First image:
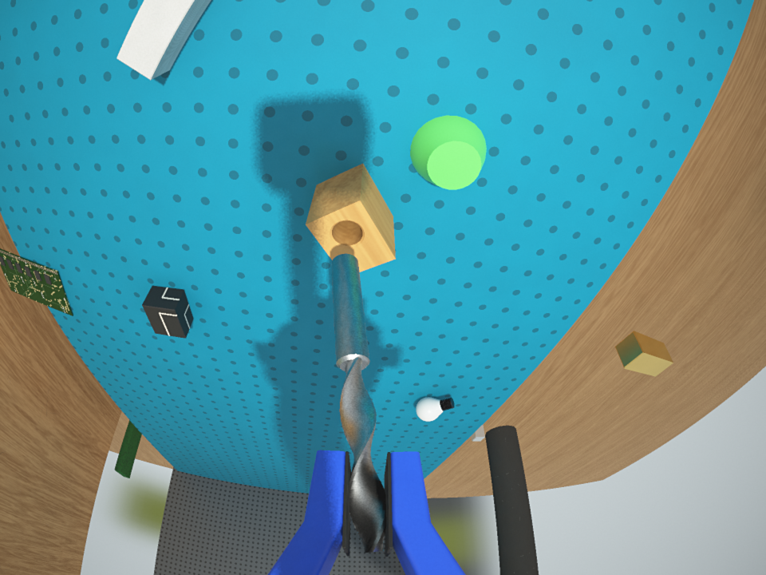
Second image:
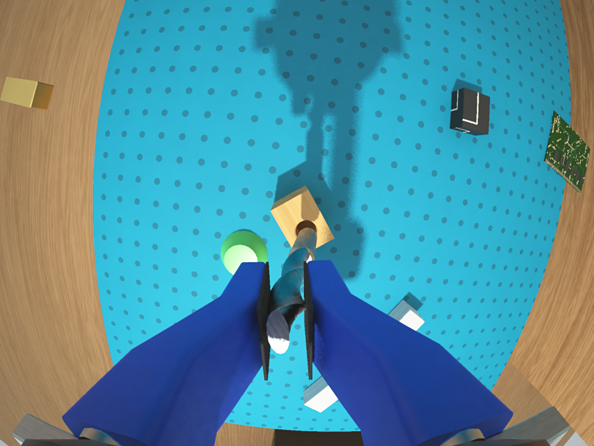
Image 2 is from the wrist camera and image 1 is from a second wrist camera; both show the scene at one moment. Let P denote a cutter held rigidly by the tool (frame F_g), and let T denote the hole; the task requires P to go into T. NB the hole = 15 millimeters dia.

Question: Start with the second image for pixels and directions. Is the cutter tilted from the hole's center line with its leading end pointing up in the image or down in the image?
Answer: down
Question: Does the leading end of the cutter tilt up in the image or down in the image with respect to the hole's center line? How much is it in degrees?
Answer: down, 4°
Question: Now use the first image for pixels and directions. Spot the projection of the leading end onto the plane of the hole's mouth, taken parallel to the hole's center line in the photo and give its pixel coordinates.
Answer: [347, 236]
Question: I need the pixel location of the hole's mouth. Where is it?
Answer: [347, 234]
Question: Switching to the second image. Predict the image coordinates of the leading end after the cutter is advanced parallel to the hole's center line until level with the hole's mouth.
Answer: [306, 229]
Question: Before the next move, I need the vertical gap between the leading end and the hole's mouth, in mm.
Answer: 19 mm
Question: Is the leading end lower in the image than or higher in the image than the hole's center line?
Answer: higher
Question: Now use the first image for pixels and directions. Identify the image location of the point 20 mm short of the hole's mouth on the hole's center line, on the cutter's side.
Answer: [344, 262]
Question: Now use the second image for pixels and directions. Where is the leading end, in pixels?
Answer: [307, 236]
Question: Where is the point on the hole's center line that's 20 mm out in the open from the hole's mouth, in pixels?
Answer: [308, 238]
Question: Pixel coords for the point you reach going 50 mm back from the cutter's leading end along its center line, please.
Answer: [301, 258]
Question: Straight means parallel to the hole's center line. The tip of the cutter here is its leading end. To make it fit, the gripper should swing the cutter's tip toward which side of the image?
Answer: Left
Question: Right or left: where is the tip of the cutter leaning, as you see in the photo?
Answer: right
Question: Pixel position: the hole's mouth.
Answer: [306, 231]
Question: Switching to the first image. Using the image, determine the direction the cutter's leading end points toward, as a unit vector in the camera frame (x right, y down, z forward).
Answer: [-0.12, -0.75, 0.65]
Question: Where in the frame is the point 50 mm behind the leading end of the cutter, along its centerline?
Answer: [352, 360]
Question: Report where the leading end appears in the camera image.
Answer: [344, 261]
